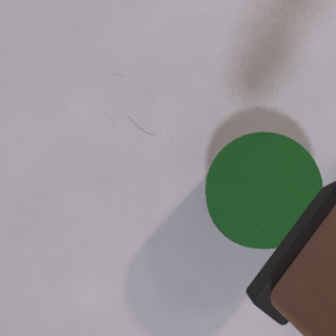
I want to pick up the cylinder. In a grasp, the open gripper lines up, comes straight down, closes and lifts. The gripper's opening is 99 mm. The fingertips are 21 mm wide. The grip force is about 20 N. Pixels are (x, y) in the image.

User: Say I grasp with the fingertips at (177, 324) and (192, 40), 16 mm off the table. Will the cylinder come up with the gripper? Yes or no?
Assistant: No
